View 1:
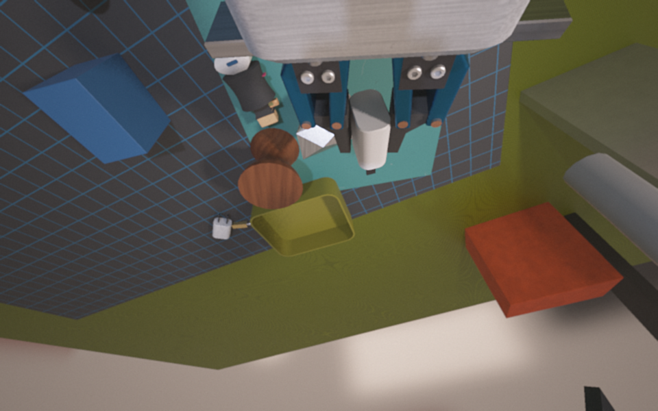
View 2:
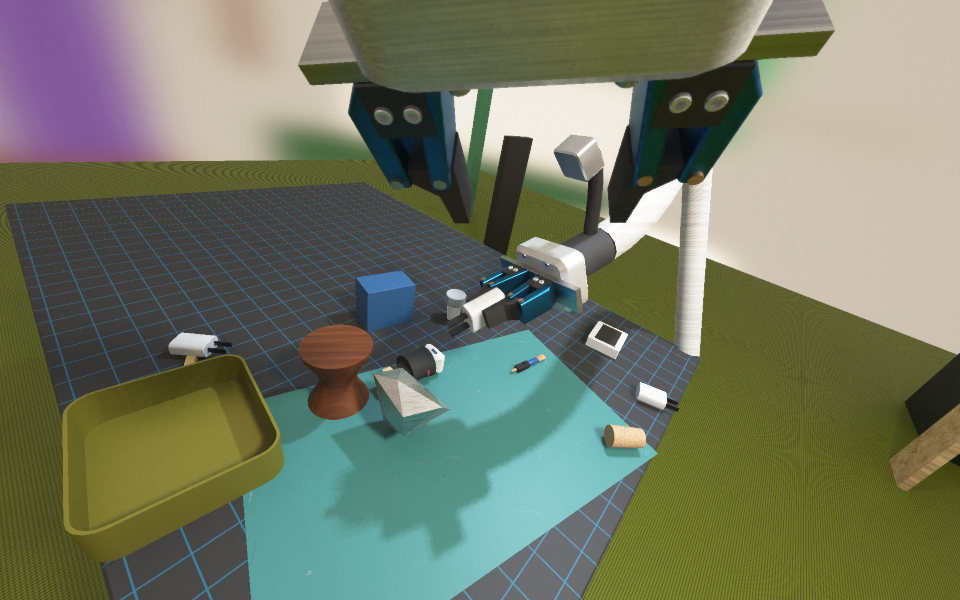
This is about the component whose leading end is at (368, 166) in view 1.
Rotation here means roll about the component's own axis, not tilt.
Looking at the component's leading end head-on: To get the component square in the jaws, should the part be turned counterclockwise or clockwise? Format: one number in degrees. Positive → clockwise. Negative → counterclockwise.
-17

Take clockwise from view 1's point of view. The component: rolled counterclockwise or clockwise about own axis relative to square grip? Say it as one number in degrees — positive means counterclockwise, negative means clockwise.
17

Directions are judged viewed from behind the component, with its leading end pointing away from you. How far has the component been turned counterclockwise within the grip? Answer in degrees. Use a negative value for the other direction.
17

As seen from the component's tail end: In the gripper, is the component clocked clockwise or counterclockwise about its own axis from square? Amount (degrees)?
17° counterclockwise
